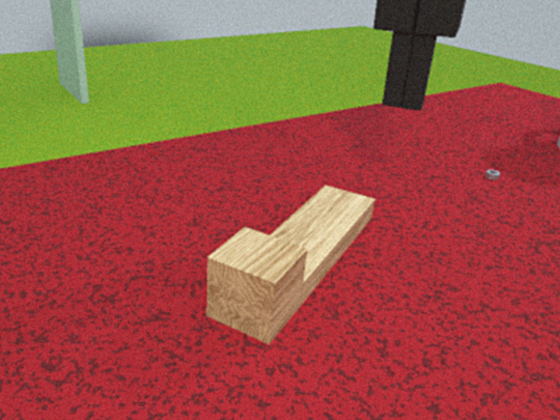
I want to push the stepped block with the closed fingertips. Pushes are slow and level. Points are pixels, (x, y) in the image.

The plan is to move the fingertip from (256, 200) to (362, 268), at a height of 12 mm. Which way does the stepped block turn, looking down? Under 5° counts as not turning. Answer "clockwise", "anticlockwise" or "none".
clockwise
